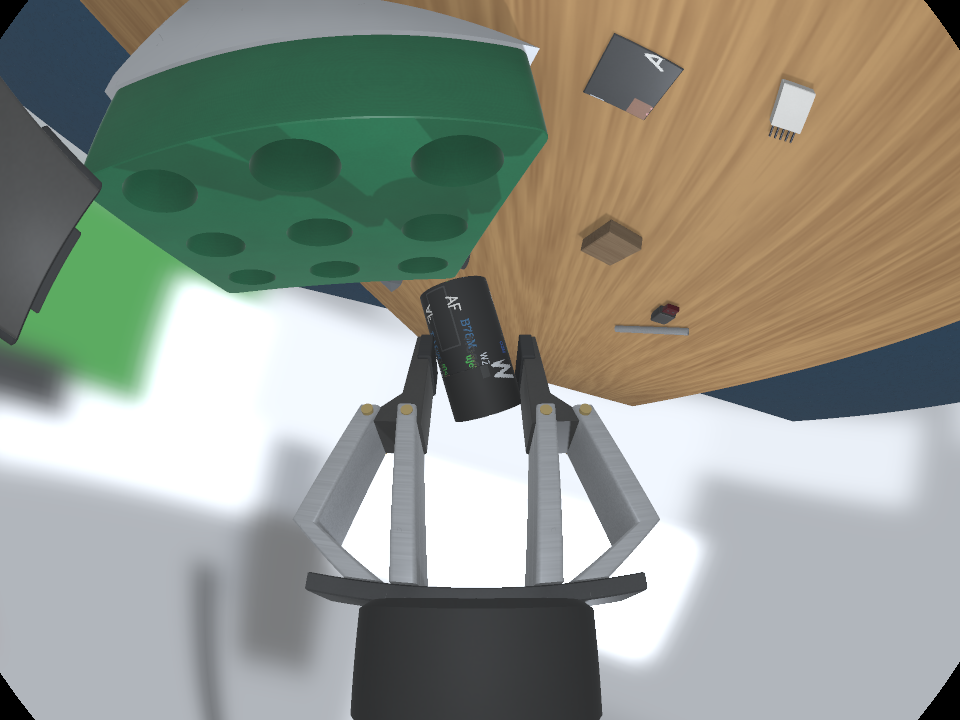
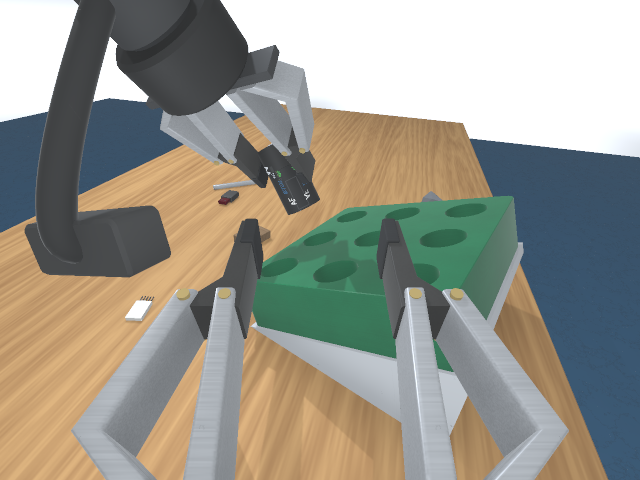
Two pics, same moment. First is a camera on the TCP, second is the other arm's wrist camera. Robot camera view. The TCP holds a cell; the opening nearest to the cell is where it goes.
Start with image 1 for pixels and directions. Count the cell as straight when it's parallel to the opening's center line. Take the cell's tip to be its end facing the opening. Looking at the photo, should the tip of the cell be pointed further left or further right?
It should be pointed further right.

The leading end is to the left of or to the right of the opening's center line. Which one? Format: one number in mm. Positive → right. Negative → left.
7

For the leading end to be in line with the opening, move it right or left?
Left
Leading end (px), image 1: (452, 288)
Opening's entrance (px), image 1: (434, 228)
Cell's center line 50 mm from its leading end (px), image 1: (482, 389)
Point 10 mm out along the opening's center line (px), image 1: (435, 246)
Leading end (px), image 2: (304, 207)
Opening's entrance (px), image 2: (320, 238)
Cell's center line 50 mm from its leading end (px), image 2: (279, 156)
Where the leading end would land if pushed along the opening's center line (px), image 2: (313, 239)
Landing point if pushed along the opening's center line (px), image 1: (448, 227)
